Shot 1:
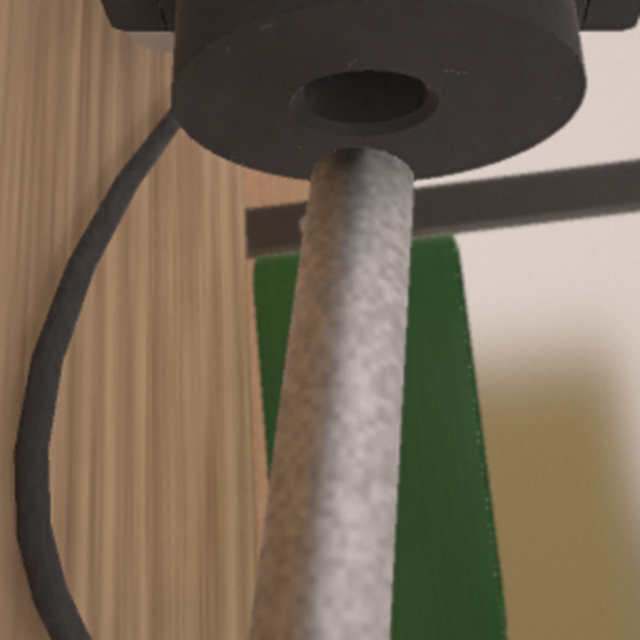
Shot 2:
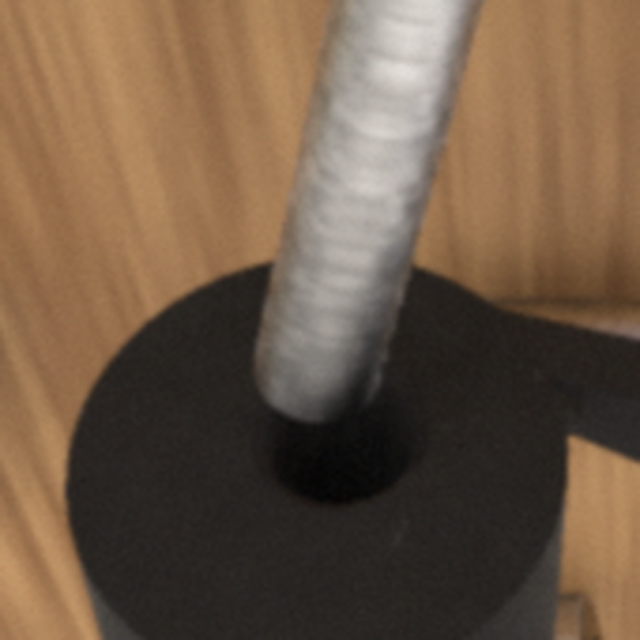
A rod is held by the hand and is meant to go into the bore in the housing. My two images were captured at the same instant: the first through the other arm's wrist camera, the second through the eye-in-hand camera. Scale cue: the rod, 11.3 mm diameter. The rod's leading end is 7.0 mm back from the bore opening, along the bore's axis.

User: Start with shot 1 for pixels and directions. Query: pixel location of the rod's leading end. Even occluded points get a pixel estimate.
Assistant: [363, 172]
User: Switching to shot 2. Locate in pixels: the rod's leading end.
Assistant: [314, 377]
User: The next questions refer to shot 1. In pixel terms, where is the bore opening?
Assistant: [364, 105]
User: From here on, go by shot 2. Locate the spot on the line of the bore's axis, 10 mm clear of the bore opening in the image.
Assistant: [336, 362]
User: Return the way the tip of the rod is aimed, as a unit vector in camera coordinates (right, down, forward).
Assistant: [-0.22, 0.81, 0.55]
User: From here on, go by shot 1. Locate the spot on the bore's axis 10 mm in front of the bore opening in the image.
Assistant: [367, 190]
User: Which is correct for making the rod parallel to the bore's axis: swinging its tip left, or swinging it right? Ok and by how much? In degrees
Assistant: left, 6.3 deg
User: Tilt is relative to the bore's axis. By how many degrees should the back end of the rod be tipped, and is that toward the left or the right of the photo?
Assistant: 6.3°, toward the right.
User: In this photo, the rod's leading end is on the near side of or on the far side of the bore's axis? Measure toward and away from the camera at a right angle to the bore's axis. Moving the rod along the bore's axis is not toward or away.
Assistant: far side
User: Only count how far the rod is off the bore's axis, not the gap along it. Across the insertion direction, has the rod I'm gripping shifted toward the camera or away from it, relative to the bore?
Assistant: It has shifted away from the camera.
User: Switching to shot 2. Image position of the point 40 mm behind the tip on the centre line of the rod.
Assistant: [401, 22]
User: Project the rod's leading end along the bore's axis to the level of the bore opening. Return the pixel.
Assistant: [319, 423]
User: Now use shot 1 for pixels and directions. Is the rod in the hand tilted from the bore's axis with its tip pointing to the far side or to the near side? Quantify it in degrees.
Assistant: far side, 11.7 deg
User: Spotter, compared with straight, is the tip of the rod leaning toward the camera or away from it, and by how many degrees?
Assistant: Away from the camera, 11.7°
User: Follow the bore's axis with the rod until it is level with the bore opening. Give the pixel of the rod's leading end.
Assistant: [360, 114]
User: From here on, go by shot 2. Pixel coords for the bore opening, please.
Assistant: [341, 430]
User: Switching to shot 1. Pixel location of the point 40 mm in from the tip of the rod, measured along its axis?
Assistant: [325, 572]
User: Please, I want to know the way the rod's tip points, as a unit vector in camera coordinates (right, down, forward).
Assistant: [0.07, -0.82, 0.57]
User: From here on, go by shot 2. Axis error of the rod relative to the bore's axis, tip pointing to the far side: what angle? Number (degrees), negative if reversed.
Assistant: -3.2
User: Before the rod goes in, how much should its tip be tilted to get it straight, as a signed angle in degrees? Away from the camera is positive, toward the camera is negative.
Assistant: +3.2°
